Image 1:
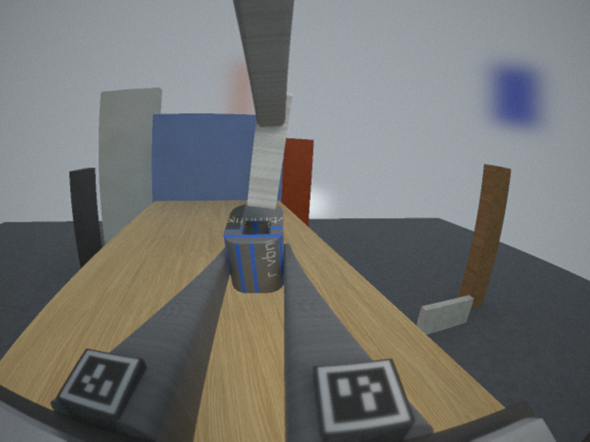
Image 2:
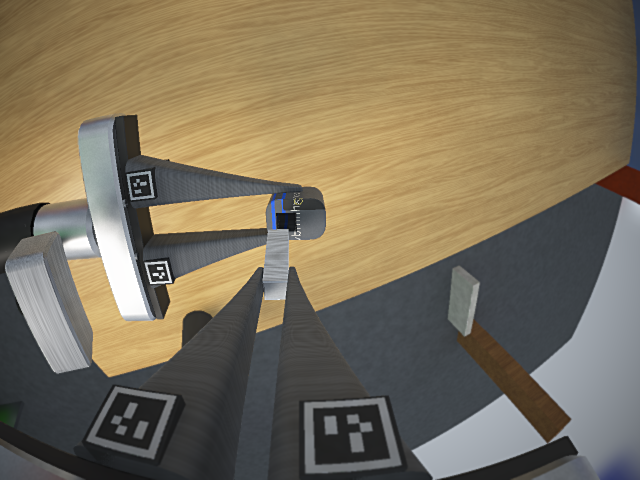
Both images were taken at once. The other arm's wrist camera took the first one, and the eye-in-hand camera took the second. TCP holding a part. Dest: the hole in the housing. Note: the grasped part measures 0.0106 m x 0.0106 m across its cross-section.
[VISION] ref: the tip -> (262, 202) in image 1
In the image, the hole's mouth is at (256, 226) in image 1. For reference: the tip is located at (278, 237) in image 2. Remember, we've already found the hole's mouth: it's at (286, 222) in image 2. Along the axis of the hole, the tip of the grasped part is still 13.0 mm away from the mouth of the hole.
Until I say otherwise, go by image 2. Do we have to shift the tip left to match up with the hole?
No

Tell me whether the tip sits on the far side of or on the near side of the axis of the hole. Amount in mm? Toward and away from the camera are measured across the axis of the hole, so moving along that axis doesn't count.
4 mm to the far side

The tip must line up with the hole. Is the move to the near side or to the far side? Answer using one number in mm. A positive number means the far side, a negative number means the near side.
-4

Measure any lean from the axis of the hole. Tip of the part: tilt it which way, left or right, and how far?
4° to the right

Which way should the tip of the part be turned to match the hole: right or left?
Right

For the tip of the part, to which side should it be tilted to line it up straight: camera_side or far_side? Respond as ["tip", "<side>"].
["tip", "far_side"]

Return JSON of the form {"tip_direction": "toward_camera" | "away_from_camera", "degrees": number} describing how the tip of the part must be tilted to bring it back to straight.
{"tip_direction": "away_from_camera", "degrees": 9}
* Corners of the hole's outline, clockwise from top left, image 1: (245, 220), (270, 219), (269, 233), (242, 234)
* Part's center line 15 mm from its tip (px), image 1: (266, 165)
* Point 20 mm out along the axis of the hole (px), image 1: (253, 182)
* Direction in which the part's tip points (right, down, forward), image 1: [-0.15, 0.88, 0.46]
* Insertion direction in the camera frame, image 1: [0.01, 0.86, 0.50]
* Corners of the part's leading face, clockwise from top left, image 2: (269, 229), (287, 229), (288, 244), (270, 245)
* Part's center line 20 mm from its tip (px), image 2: (277, 259)
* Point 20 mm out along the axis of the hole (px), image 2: (284, 236)
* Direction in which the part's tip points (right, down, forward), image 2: [-0.08, -0.54, 0.84]
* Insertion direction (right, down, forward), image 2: [-0.04, -0.40, 0.92]
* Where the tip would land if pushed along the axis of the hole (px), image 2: (280, 228)
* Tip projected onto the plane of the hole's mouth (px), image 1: (264, 231)
